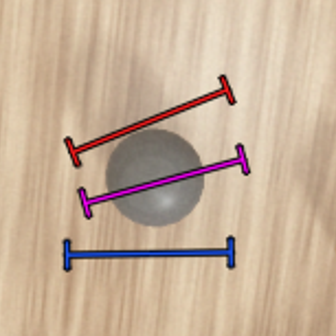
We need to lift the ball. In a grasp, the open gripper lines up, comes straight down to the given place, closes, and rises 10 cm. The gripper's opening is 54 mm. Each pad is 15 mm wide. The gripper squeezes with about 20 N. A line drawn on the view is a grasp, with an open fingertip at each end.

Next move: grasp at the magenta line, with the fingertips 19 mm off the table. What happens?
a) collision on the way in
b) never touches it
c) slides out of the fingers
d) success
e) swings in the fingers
d
